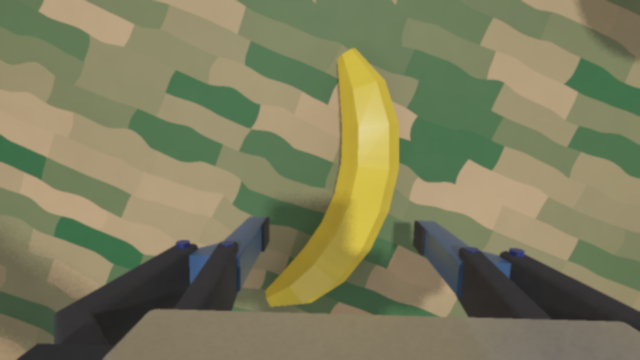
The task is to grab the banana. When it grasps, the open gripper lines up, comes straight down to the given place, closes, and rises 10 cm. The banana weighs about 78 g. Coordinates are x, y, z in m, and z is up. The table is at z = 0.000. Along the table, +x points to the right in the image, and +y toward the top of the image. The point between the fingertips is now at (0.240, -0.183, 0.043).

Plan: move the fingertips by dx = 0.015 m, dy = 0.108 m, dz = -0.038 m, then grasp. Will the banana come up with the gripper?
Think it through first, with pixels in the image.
Open fingertips: (303, 17) and (431, 19)
Their height above the table: 0.006 m
Way in: clear.
Between the pads: nothing. They close 0.009 m to the side of it.
Answer: No.

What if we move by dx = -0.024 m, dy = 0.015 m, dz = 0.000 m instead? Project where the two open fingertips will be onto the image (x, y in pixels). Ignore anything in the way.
(219, 198) and (364, 201)
